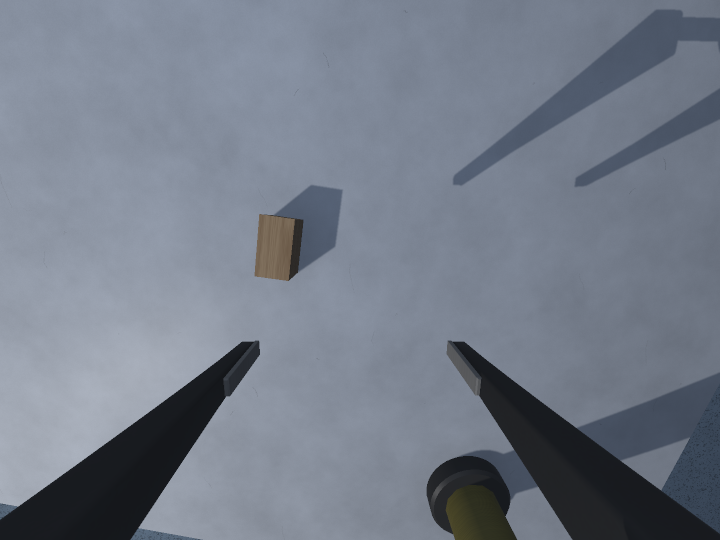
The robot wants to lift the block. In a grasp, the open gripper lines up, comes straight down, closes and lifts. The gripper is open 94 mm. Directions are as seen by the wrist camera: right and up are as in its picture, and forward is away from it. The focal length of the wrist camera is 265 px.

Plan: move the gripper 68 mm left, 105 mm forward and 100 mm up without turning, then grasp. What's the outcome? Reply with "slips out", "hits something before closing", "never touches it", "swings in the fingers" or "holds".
never touches it

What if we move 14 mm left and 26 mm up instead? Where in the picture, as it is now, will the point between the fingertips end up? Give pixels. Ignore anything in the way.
(326, 295)

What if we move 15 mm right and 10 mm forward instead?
(382, 341)
